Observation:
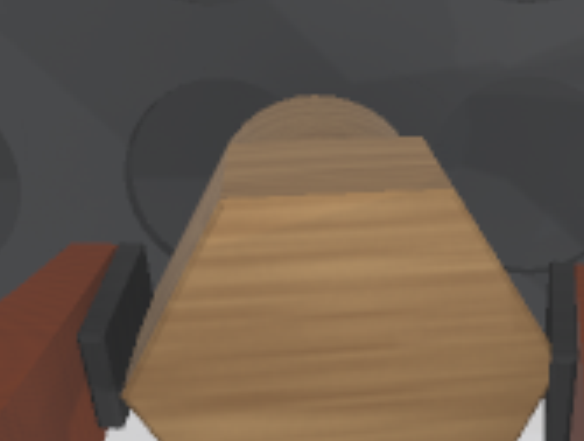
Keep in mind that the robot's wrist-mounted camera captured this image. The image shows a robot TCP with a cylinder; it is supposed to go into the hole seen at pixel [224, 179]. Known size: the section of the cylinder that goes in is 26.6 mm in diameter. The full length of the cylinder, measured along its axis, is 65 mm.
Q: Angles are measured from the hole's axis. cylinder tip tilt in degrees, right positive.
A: -11

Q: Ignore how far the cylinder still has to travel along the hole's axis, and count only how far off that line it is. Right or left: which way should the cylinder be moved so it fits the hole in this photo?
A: left

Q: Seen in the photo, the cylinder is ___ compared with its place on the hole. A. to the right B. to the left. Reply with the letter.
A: A

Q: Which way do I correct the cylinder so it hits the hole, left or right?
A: left

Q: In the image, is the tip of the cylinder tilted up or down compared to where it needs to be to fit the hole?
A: up

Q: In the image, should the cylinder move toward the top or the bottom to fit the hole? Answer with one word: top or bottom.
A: top

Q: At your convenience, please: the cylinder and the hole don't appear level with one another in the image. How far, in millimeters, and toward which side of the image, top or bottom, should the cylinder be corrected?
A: Toward the top, 1 mm
